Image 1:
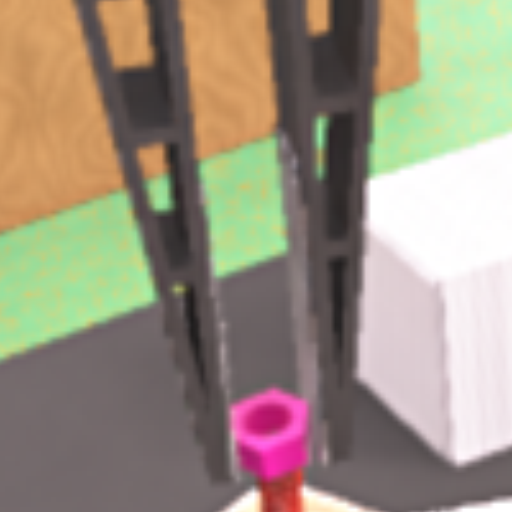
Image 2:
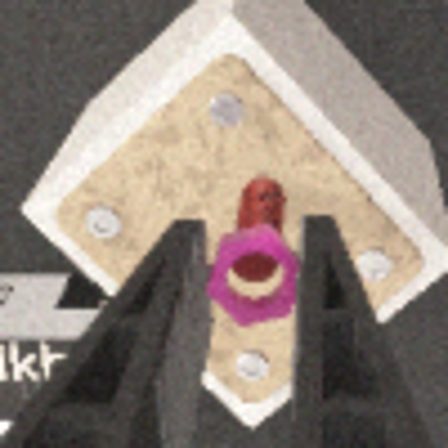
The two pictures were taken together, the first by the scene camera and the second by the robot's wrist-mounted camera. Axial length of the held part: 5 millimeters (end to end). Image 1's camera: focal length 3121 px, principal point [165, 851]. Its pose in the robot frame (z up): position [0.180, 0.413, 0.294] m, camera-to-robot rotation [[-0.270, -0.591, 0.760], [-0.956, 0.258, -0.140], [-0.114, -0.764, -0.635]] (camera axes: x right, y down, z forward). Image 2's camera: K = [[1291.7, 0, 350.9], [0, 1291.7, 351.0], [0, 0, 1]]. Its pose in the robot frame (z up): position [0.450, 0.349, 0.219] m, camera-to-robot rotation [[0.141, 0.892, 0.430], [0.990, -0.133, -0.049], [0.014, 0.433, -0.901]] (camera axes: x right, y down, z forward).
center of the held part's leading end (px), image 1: [273, 450]
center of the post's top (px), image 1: [277, 468]
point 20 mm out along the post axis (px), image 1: [262, 329]
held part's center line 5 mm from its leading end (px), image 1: [267, 420]
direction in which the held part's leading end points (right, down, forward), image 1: [0.18, 0.65, 0.74]
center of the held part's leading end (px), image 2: [254, 269]
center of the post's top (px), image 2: [254, 260]
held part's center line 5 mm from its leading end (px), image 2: [256, 280]
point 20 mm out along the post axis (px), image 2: [243, 333]
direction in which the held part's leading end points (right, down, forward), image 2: [-0.10, -0.30, 0.95]
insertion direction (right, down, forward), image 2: [-0.01, -0.43, 0.90]
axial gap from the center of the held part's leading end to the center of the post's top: 2.7 mm
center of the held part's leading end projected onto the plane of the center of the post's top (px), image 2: [256, 260]
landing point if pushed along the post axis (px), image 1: [275, 468]
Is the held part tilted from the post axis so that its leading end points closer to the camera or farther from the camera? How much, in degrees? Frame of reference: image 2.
farther, 9.0°
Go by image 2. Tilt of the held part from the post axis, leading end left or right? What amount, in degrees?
left, 3.4°
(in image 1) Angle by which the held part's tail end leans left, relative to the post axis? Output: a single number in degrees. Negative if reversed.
+4.0
